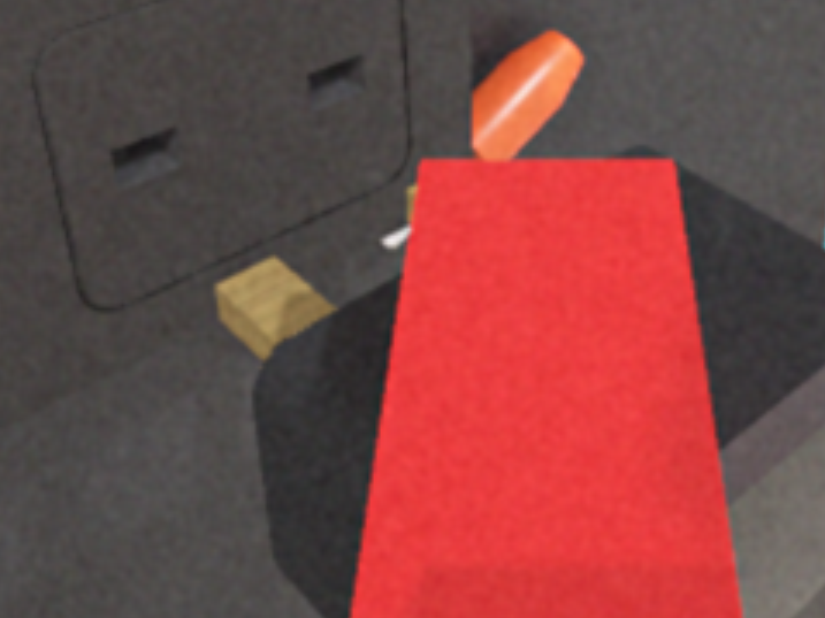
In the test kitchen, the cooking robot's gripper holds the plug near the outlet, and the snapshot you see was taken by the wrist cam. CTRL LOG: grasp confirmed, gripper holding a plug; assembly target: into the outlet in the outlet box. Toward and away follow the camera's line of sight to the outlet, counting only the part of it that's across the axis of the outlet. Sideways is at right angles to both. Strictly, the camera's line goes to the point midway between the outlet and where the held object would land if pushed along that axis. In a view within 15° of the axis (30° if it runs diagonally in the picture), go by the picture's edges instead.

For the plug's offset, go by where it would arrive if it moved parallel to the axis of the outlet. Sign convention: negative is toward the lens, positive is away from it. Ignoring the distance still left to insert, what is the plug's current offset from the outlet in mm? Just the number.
6.7
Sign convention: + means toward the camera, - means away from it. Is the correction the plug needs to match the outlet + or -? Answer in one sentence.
The correction is +.
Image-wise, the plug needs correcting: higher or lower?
Higher
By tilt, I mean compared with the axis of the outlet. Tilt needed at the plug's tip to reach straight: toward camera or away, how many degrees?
Away, 2°
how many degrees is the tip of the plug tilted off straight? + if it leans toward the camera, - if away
+2°
